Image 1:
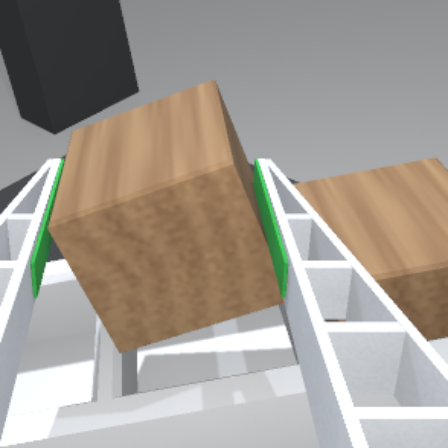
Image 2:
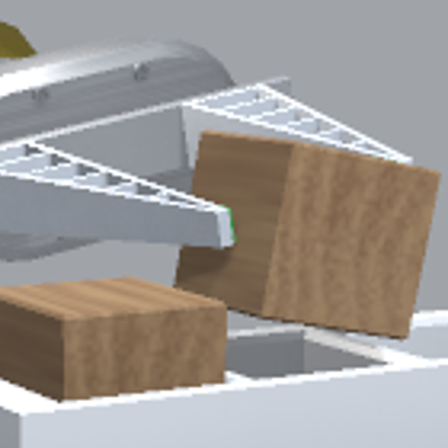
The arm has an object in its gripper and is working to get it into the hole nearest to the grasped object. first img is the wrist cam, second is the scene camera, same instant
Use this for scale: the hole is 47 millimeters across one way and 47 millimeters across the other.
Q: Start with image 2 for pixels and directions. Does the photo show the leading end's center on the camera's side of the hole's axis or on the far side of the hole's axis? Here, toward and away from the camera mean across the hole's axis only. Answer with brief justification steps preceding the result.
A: Image 2: leading end at (288, 317), hole at (282, 353)
Image 1: leading end at (198, 268), hole at (202, 305)
Let g be the gap along the axis, d the offset away from image 2's camera, and s the offset to the right in image 2
s ≈ 1.2 mm
In image 2 it looks 9.2 mm out along the axis: 0.98 g + 0.19 d = 9.2
In image 1 it looks 9.6 mm out along the axis: 0.74 g - 0.54 d + 0.4 s = 9.6
Solving: g = 10.0 mm, d = -3.2 mm
Final answer: camera's side
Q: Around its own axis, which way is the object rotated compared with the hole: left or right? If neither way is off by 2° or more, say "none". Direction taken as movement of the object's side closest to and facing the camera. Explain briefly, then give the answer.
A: Across its leading end, its midline runs from (217, 307) to (355, 328)
Matched to the hole, that would run from (219, 307) to (353, 327)
So it's rolled about 3° left
Final answer: left
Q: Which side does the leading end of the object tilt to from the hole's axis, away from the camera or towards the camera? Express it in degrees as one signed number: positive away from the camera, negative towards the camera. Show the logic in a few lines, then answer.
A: If it were straight, the object would be seen about 80° from end-on
It's seen about 87° from end-on
Its rear end leans 87 - 80 = 7° away from the camera, so its leading end points towards the camera
Final answer: -7
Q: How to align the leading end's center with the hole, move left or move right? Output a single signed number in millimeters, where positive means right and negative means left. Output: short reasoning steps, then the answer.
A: Leading end at (288, 317), hole at (282, 353)
Gap along the axis ≈ 9.9 mm
Pushed straight in, it lands at (286, 355)
Its miss has a component of 4.5 px right
Scale that way ≈ 3.83 px/mm
Offset = 4.5 / 3.83 = 1.2 mm
Final answer: -1.2
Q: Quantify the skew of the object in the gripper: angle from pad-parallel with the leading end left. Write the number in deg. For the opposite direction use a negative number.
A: +22
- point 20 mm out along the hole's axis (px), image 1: (190, 247)
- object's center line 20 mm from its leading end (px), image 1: (172, 213)
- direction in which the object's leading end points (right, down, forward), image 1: [0.37, 0.85, 0.37]
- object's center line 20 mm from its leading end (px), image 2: (302, 240)
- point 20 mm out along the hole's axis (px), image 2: (284, 277)
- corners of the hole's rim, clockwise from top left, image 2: (159, 346), (304, 331), (409, 360), (257, 378)
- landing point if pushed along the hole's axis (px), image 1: (204, 296)
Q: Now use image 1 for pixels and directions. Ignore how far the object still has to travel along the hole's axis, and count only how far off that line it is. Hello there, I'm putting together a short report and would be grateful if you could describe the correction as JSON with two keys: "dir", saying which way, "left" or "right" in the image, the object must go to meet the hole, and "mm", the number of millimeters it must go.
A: {"dir": "left", "mm": 1.0}
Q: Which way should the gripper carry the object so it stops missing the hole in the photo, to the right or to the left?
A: It should carry it to the left.
